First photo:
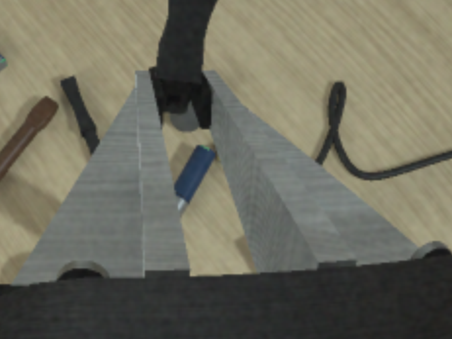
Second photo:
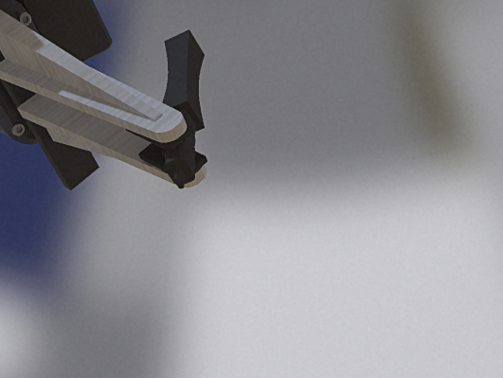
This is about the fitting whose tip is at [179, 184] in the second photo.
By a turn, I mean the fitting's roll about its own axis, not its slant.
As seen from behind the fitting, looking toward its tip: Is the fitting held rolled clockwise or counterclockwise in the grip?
clockwise
